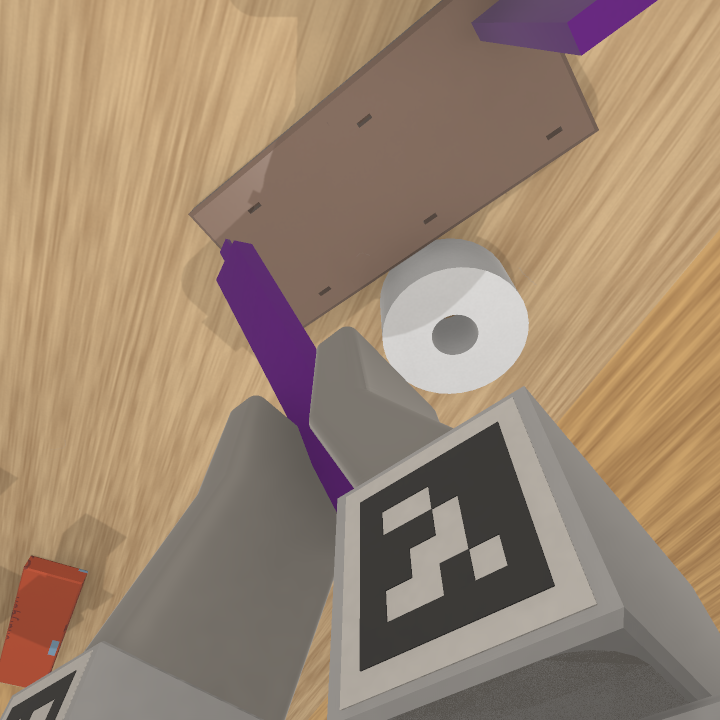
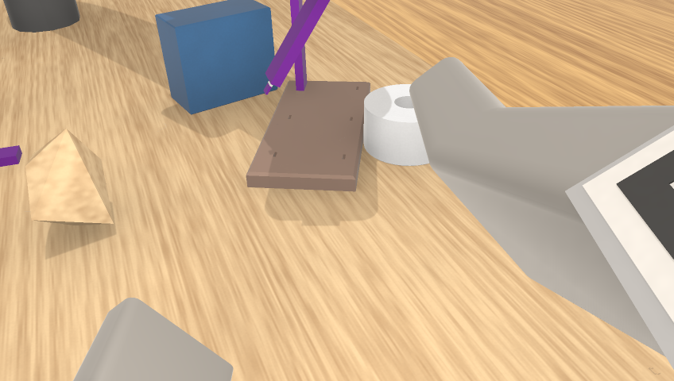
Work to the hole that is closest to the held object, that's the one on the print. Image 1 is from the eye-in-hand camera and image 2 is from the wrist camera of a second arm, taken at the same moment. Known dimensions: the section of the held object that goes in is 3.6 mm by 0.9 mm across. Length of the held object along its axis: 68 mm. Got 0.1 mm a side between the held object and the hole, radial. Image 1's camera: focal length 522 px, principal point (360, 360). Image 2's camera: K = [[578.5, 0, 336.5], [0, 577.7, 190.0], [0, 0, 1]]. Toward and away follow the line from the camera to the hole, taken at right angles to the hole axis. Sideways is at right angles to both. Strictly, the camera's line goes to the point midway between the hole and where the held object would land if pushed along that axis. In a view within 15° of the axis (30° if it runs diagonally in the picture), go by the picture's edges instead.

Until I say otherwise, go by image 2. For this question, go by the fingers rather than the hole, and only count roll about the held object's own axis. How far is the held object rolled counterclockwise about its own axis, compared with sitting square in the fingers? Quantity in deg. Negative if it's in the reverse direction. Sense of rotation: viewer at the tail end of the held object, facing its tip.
18
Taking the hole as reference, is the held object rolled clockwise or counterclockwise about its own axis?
Counterclockwise
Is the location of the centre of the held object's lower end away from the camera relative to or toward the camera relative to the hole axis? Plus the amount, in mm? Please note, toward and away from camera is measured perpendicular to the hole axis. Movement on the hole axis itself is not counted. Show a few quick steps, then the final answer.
Image 2: tip at (265, 92), hole at (275, 154)
Image 1: tip at (224, 245), hole at (254, 208)
Let g be the gap along the axis, d the offset away from image 2's camera, and s the offset to the right in image 2
s ≈ -1.5 mm
In image 2 it looks 24.3 mm out along the axis: 0.87 g + 0.5 d = 24.3
In image 1 it looks 10.0 mm out along the axis: 0.34 g - 0.94 d + 0.09 s = 10.0
Solving: g = 28.3 mm, d = -0.6 mm
Final answer: Toward, 0.6 mm
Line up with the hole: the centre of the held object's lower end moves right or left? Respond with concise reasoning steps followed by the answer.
Tip at (265, 92), hole at (275, 154)
Gap along the axis ≈ 28.3 mm
Pushed straight in, it lands at (271, 155)
Its miss has a component of 3.5 px left
Scale that way ≈ 2.4 px/mm
Offset = 3.5 / 2.4 = 1.5 mm
Final answer: Right
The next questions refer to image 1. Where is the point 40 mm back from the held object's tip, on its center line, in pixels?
(302, 384)
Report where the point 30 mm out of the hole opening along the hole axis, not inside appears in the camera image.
(230, 250)
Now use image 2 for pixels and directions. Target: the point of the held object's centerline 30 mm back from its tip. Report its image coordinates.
(303, 25)
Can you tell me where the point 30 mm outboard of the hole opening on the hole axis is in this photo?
(268, 88)
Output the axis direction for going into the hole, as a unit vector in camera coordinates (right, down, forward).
[0.03, 0.83, 0.56]
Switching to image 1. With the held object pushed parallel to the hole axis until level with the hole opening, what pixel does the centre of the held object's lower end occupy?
(248, 206)
